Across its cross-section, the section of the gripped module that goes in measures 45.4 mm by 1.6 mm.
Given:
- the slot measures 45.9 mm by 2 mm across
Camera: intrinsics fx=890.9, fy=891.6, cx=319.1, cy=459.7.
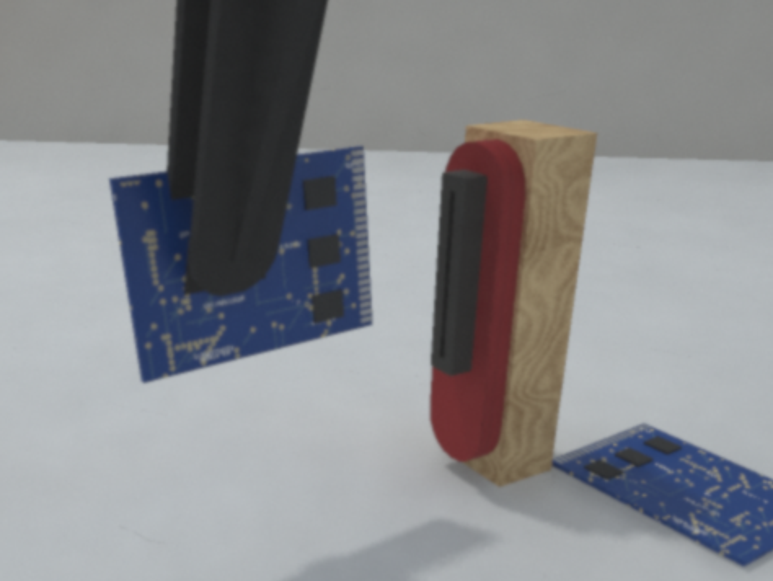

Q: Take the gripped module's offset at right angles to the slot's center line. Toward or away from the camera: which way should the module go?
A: Toward the camera

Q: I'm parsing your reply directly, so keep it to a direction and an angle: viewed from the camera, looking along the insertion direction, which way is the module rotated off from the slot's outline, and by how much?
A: counterclockwise 6.8°

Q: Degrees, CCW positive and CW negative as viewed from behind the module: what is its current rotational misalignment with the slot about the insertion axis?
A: 6.8°

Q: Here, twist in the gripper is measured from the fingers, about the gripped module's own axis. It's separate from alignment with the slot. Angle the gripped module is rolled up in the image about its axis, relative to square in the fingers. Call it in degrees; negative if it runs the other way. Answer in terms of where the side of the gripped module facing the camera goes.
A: +26.8

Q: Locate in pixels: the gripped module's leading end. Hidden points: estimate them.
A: (367, 238)

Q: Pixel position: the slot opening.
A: (446, 278)

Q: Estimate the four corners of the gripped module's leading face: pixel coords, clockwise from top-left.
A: (360, 147), (364, 147), (373, 323), (369, 322)

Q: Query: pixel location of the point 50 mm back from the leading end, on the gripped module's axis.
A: (194, 272)

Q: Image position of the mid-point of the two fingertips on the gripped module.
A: (216, 275)

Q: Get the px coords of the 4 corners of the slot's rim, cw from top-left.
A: (450, 190), (455, 191), (443, 359), (439, 357)

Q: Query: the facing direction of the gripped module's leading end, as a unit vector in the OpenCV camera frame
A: [0.82, -0.28, 0.50]

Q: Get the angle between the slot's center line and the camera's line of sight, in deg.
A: 53.4°

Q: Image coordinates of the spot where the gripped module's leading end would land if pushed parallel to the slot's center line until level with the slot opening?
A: (432, 228)

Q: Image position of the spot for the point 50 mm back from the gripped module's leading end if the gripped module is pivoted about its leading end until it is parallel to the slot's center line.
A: (187, 267)
